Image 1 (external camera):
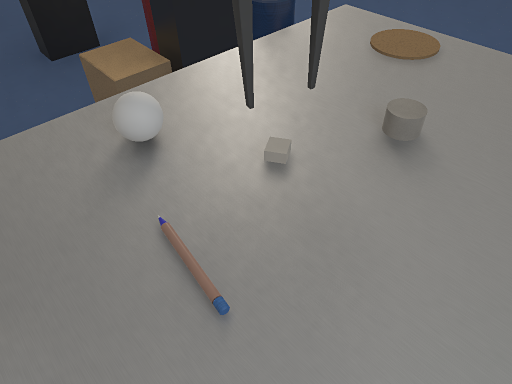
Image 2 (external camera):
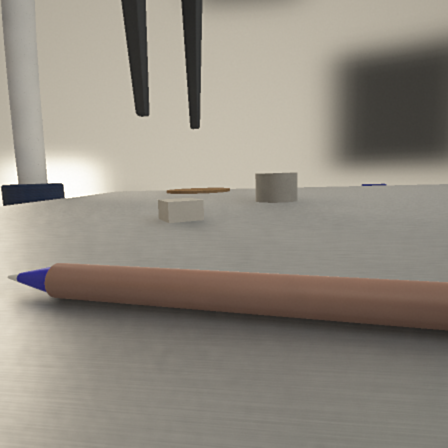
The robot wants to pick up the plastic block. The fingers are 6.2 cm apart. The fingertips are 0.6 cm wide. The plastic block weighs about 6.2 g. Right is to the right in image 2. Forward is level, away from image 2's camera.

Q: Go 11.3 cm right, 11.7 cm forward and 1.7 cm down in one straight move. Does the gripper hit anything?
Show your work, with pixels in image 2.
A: Path of the gripper's tip: [172, 123] to [306, 154]
Height above the table: 6.1 cm to 4.4 cm
Nothing is in the way.
Answer: No.
